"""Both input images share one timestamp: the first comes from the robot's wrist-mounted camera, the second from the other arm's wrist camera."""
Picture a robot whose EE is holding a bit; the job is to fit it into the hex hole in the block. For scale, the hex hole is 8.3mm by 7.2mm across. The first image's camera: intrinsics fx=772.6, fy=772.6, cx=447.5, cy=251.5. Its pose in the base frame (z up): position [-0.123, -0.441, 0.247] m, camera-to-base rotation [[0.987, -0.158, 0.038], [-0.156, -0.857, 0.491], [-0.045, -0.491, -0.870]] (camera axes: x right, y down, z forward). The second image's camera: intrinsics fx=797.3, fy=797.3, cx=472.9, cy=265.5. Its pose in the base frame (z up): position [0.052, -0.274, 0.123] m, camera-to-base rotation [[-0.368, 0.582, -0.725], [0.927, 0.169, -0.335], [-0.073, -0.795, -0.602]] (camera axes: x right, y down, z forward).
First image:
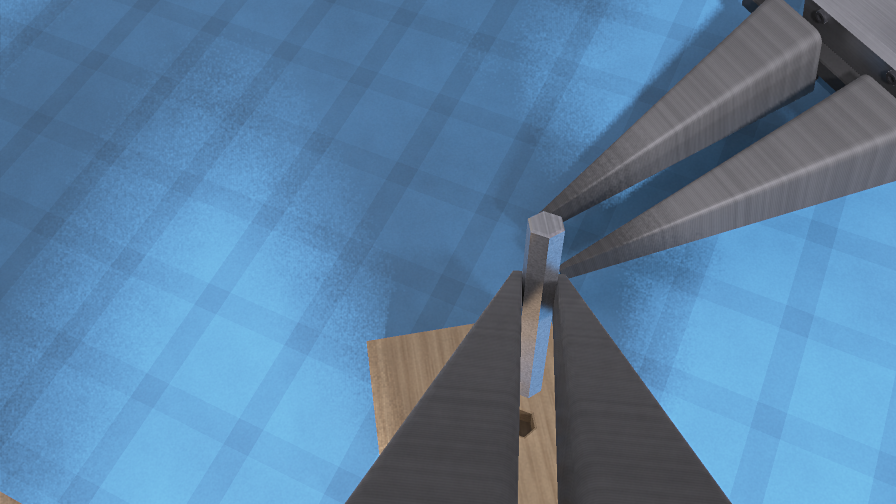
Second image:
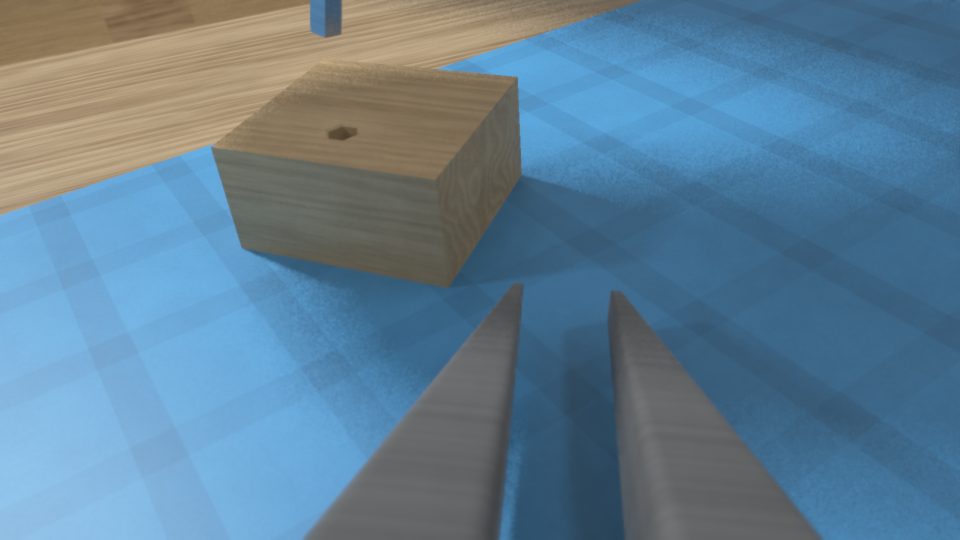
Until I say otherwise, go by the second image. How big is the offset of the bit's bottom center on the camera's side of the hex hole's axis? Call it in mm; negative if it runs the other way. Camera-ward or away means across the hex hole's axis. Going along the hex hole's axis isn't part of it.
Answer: +1
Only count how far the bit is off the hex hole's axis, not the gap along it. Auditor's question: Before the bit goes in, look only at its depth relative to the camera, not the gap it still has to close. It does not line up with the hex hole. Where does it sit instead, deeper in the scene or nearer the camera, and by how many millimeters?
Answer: Nearer the camera, 1 mm
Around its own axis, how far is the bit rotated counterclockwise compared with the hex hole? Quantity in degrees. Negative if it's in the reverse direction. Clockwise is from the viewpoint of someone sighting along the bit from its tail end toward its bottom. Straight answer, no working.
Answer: -5
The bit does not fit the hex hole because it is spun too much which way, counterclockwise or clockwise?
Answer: clockwise
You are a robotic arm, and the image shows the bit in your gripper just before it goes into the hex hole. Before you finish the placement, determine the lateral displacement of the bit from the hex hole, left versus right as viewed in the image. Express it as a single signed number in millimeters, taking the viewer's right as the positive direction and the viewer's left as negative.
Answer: +1 mm
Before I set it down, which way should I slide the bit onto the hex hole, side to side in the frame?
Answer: Left
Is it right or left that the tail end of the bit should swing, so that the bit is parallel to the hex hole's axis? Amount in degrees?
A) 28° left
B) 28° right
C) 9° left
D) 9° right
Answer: C
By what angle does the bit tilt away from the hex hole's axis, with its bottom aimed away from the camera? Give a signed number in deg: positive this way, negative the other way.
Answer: +12
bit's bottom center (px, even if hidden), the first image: [526, 386]
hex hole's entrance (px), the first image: [521, 422]
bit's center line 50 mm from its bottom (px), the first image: [543, 247]
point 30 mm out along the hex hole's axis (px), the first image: [525, 386]
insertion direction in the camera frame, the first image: [0.05, 0.49, 0.87]
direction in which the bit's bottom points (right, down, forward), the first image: [0.00, 0.70, 0.71]
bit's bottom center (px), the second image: [326, 30]
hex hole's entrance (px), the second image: [342, 131]
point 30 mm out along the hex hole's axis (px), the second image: [320, 14]
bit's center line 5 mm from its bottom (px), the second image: [326, 10]
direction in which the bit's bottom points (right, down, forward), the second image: [-0.13, 0.68, 0.73]
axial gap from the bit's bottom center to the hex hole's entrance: 27 mm
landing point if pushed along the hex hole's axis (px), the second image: [345, 133]
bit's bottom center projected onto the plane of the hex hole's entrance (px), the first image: [522, 417]
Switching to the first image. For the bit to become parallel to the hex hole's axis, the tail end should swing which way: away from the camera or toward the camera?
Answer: toward
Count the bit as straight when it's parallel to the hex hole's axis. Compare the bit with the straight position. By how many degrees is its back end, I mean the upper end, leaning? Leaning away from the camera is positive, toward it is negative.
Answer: +15°
